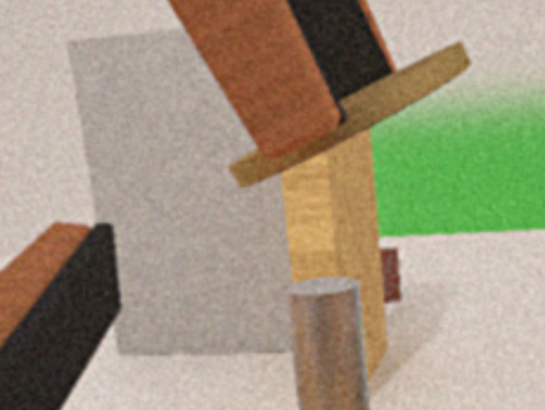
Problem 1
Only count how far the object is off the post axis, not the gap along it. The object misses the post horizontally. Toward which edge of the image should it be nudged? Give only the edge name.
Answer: left
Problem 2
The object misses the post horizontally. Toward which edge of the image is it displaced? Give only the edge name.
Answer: right
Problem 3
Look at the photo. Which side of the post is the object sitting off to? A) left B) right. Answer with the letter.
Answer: B
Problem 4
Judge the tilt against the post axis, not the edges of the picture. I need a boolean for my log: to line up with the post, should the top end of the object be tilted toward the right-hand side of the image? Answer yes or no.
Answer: yes
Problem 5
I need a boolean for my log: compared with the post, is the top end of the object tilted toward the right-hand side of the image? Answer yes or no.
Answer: no
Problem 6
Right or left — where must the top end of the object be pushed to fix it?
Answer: It must be pushed to the right.
